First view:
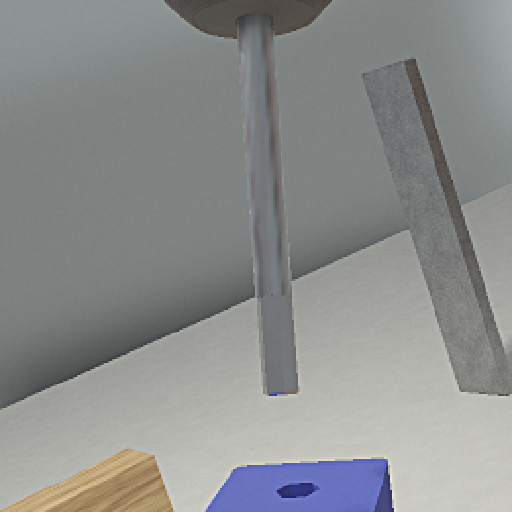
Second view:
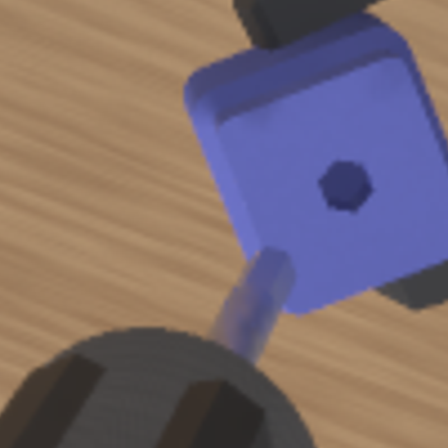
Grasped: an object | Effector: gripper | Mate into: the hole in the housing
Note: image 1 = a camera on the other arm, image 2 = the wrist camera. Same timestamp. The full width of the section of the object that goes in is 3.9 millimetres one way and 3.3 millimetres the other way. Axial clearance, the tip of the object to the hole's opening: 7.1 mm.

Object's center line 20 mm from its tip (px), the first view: [267, 201]
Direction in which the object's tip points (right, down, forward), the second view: [0.29, -0.09, 0.95]
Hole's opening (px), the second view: [346, 186]
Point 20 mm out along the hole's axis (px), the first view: [271, 283]
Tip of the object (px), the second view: [272, 269]
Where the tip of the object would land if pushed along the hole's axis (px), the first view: [289, 463]

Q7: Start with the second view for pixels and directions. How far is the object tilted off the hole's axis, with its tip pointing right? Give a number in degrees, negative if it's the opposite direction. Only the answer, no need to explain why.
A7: 13.8

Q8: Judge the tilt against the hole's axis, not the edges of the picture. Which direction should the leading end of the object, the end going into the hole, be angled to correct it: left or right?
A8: left
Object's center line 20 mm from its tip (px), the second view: [226, 358]
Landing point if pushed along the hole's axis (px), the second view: [263, 250]
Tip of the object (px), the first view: [281, 395]
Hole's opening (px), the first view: [297, 490]

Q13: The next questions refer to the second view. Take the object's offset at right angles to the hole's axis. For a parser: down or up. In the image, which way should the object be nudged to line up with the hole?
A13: up
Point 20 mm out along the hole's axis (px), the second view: [381, 235]

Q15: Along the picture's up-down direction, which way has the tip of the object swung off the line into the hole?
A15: Upward

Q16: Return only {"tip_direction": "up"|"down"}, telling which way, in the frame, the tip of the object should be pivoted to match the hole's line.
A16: {"tip_direction": "down"}

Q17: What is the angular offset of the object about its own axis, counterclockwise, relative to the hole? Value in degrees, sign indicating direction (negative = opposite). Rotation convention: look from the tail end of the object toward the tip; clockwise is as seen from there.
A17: -4.3
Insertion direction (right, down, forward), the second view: [0.05, 0.01, 1.00]

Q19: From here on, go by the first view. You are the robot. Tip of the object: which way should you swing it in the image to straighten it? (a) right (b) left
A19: a

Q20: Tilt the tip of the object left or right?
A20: Right
